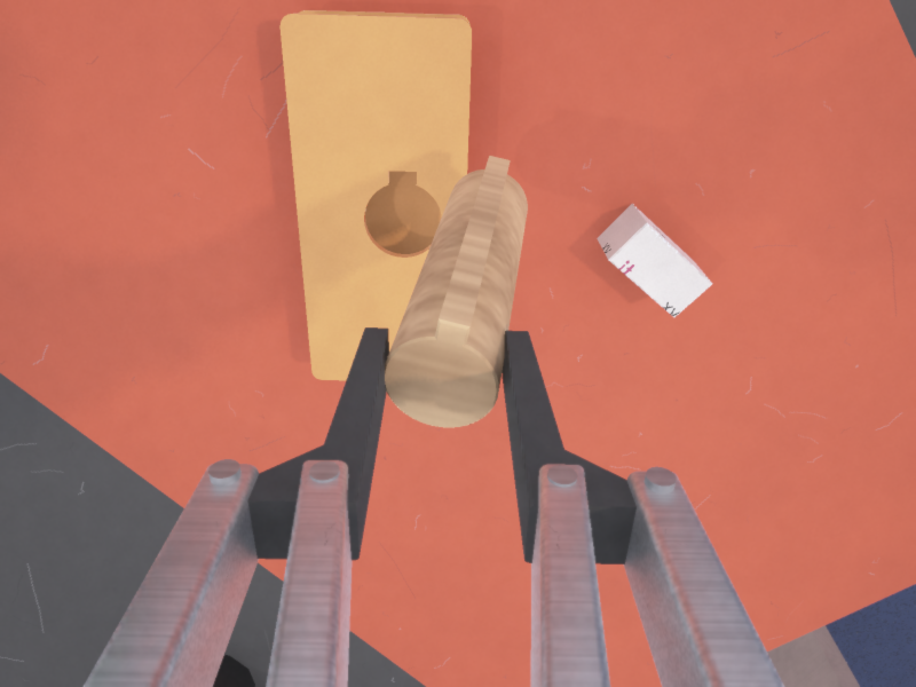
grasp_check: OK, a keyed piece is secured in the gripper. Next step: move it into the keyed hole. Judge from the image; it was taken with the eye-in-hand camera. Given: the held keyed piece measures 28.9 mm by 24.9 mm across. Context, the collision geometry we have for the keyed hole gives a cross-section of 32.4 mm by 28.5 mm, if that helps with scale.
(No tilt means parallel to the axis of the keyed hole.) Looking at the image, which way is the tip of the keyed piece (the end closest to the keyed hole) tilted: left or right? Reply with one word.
right

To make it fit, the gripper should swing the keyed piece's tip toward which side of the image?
Left

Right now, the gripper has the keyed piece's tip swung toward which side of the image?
Right

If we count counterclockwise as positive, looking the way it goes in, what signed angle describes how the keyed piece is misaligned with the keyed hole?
-10°

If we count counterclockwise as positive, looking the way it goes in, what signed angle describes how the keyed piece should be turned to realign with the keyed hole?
10°

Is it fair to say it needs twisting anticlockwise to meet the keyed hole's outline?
Yes

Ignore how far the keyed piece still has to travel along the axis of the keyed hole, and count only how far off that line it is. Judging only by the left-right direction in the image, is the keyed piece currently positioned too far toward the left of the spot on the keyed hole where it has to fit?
No

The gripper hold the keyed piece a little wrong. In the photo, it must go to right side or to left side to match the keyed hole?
Left side

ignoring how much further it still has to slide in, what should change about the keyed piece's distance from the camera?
make it farther

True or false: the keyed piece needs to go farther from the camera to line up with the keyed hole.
True

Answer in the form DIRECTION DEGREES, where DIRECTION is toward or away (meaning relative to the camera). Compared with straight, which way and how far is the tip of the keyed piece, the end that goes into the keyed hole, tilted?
toward 8
